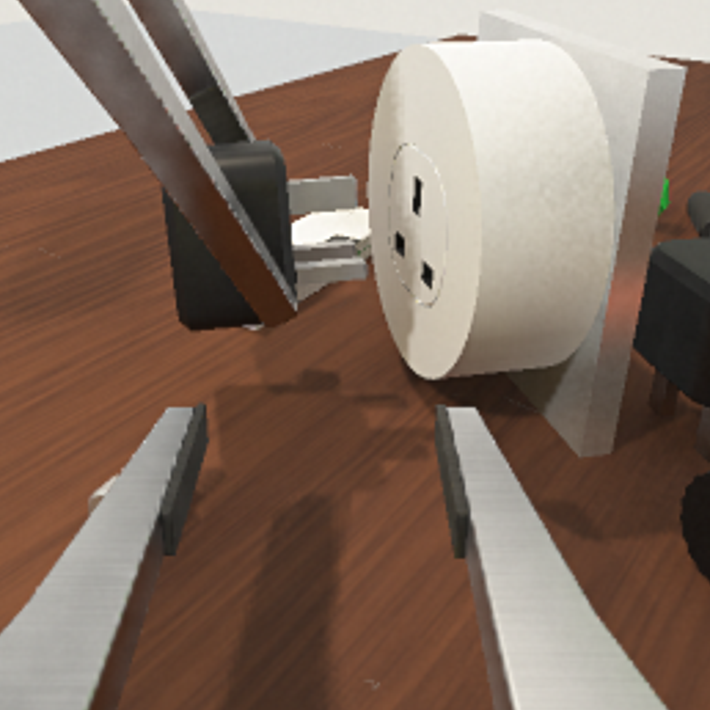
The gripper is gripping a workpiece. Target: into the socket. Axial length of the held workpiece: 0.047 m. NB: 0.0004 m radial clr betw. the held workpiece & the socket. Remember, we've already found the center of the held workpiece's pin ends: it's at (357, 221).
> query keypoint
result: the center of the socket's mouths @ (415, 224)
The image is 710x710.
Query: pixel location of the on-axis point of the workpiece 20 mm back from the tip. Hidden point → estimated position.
(279, 228)
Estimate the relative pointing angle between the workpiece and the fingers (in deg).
68
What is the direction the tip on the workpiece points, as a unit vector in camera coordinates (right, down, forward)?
[0.99, -0.10, 0.04]
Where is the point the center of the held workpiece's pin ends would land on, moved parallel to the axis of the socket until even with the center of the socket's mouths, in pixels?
(413, 217)
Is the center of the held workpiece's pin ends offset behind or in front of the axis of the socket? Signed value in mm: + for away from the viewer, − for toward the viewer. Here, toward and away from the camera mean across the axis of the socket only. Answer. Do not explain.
+0.8
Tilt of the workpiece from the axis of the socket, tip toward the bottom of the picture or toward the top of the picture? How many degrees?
1° up
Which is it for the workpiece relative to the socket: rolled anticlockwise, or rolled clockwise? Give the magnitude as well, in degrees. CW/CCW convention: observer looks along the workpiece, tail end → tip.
10° anticlockwise
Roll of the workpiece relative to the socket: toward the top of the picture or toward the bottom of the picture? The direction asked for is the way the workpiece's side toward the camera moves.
up
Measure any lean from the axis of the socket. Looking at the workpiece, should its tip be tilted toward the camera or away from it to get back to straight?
away
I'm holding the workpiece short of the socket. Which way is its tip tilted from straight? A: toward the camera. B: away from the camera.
A
